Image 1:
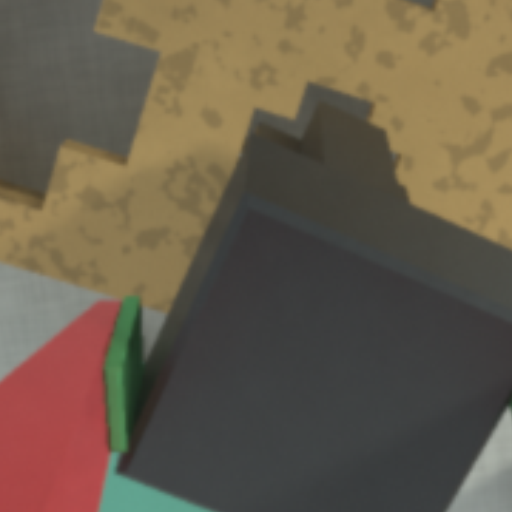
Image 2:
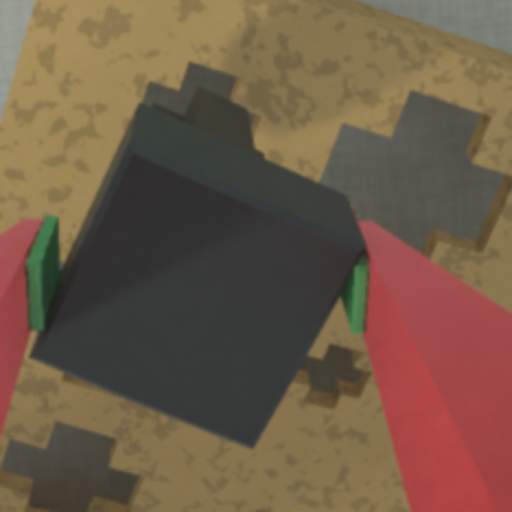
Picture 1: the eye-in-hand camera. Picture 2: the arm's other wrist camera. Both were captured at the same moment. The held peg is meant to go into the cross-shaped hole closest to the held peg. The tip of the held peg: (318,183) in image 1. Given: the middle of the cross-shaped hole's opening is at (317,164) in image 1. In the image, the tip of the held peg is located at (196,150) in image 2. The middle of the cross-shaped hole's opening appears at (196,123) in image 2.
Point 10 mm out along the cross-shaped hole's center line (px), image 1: (318,177)
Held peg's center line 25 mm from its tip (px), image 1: (321,239)
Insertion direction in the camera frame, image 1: [0.00, -0.34, 0.94]
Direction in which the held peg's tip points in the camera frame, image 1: [0.00, -0.42, 0.91]
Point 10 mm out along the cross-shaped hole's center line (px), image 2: (196,140)
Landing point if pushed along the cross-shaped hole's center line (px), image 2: (196,123)
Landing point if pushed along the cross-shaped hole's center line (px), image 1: (317,163)
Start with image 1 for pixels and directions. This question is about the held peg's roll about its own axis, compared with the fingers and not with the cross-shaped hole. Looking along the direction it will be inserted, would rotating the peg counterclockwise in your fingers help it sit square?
Yes
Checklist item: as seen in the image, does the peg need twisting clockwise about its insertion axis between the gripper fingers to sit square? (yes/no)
No
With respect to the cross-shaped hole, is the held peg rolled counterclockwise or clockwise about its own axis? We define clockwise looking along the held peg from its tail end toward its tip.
Clockwise
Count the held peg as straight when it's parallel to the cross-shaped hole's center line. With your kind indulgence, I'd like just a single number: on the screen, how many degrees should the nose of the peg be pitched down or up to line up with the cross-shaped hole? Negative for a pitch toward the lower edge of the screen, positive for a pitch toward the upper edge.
-5.2°
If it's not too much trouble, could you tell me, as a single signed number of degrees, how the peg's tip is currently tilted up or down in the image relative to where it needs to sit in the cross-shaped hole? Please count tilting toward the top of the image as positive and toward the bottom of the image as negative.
+5.2°
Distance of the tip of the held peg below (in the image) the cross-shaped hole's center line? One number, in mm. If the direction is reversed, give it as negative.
-0.1
